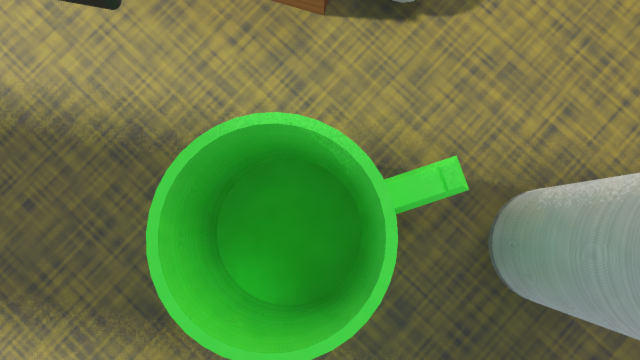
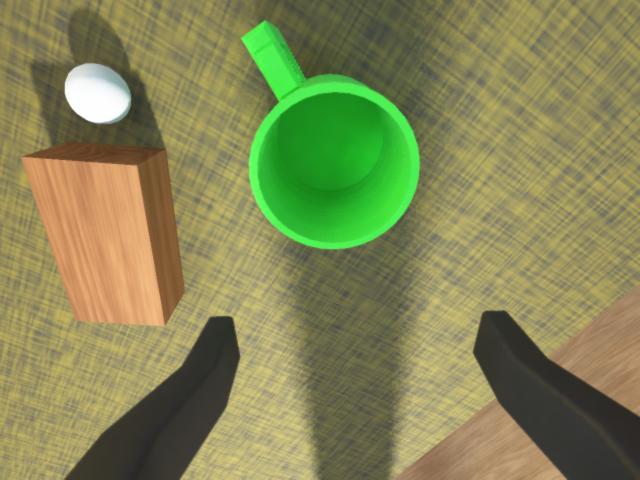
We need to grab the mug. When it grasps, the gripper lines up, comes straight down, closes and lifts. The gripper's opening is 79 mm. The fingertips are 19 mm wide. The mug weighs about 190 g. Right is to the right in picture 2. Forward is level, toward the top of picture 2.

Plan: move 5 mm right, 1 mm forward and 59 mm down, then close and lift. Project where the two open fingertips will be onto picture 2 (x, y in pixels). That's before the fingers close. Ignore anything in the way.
(273, 248) and (438, 244)

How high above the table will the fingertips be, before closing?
82 mm

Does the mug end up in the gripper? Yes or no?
No
